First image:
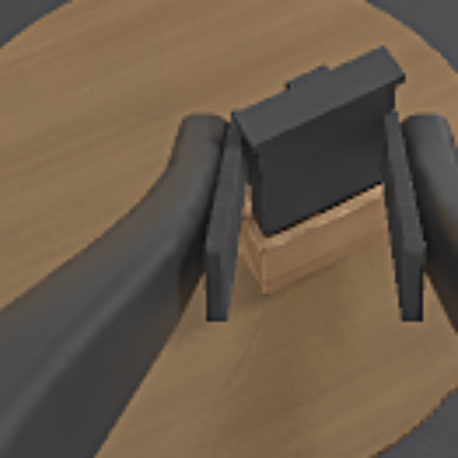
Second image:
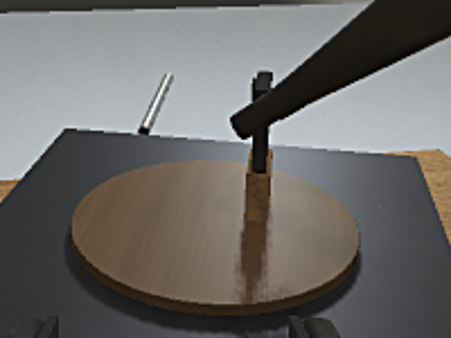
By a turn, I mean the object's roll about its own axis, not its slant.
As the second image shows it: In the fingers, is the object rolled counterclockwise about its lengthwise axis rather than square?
Yes
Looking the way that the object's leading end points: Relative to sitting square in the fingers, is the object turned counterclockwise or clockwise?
Counterclockwise
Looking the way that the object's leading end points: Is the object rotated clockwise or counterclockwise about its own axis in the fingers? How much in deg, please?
29° counterclockwise
